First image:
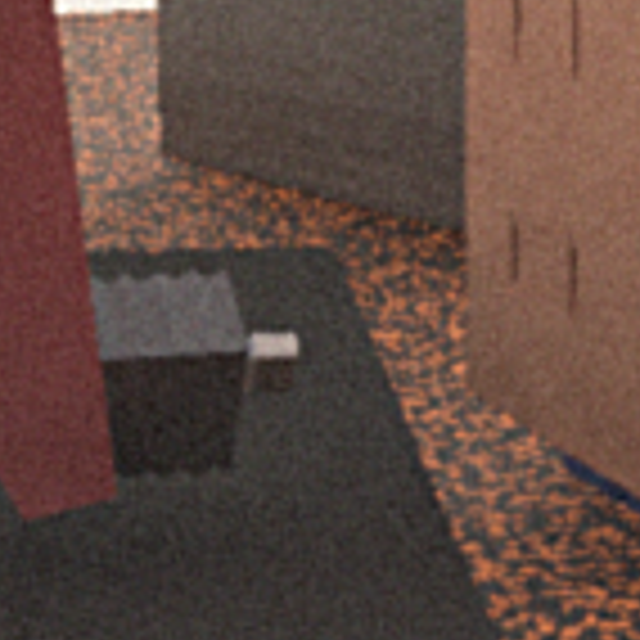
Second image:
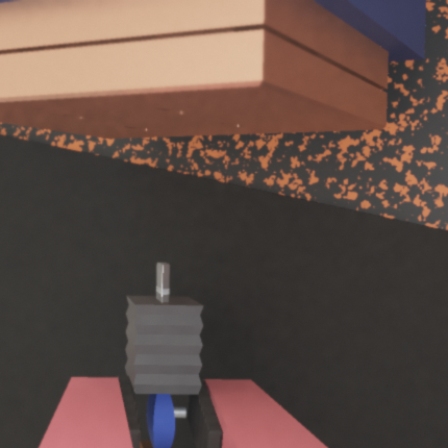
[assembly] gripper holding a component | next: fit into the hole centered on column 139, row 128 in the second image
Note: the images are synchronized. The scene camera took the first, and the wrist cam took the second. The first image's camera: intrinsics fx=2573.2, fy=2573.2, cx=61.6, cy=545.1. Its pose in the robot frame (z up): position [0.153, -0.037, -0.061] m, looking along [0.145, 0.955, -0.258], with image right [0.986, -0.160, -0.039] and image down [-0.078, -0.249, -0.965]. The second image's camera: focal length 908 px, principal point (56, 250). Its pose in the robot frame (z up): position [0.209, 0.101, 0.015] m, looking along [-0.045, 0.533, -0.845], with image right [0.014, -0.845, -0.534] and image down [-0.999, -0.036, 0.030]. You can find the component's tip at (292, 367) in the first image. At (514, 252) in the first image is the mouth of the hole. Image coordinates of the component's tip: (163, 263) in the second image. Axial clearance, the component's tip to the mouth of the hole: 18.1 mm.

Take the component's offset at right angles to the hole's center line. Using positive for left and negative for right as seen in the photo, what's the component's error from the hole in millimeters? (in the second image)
-4 mm
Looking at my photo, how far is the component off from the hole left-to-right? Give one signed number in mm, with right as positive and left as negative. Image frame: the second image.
+4 mm
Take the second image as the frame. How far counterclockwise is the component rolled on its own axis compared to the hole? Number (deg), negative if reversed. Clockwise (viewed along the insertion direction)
-33
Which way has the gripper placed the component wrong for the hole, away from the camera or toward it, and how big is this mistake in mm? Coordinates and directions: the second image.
Away from the camera, 7 mm.
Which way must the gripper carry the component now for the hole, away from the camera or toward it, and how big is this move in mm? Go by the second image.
Toward the camera, 7 mm.
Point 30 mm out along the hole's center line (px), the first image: (140, 276)
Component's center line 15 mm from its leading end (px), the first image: (104, 379)
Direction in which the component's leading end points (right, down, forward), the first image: [0.99, -0.07, 0.15]
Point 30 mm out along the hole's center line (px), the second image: (135, 354)
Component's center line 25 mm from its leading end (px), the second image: (159, 440)
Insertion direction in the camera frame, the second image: [0.01, -1.00, -0.04]
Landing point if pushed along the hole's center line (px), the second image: (166, 133)
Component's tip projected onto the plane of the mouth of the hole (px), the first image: (514, 352)
